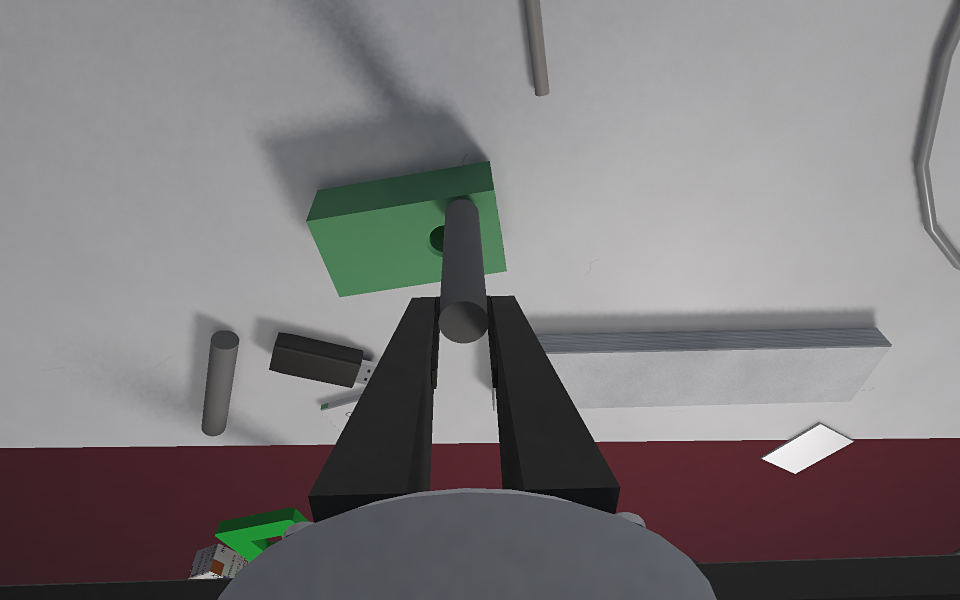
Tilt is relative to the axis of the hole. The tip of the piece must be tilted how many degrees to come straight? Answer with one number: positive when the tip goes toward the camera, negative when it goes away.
+10.7°

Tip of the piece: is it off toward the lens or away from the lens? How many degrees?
Away from the lens, 10.7°

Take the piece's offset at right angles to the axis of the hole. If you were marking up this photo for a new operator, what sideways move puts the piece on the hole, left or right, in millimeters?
Left, 5.9 mm

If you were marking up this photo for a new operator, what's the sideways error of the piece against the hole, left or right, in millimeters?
Right, 5.9 mm

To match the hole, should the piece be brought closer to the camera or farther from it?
Farther

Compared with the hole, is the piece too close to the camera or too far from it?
Too close

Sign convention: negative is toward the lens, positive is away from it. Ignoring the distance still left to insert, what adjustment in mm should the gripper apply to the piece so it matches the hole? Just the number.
11.9
